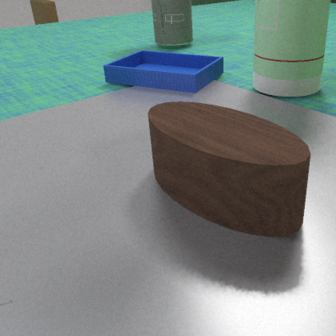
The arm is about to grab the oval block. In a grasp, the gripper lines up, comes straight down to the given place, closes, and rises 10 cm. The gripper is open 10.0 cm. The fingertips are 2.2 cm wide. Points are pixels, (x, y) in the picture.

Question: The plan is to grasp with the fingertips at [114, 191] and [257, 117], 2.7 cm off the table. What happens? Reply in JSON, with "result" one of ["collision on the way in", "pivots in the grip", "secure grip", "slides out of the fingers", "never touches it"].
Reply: {"result": "secure grip"}
